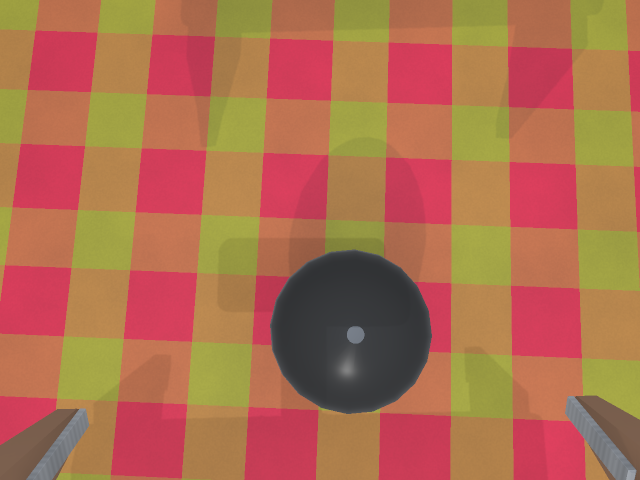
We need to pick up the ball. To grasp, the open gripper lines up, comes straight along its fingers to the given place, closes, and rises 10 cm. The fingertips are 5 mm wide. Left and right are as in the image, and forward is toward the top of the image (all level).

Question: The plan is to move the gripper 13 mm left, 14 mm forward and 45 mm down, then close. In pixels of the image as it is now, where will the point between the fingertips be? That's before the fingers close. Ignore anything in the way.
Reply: (285, 334)

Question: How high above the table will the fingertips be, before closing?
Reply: 27 mm

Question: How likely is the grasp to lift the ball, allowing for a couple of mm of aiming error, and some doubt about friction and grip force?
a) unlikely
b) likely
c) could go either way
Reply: b
